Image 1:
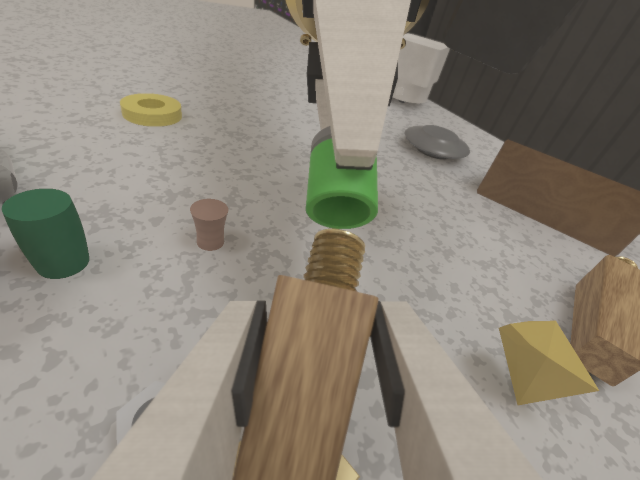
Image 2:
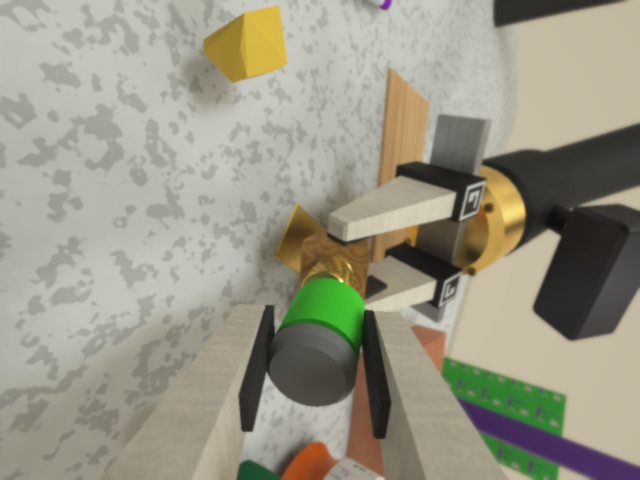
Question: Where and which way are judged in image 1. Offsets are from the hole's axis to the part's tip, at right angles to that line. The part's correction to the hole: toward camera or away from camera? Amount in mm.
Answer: Toward camera, 4 mm.

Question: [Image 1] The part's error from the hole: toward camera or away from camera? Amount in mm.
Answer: Away from camera, 4 mm.

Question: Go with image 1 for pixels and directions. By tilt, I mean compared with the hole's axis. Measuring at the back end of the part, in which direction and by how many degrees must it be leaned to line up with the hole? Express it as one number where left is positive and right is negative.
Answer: -10°

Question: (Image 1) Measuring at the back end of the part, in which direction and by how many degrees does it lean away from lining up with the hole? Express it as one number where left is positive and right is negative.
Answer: +10°
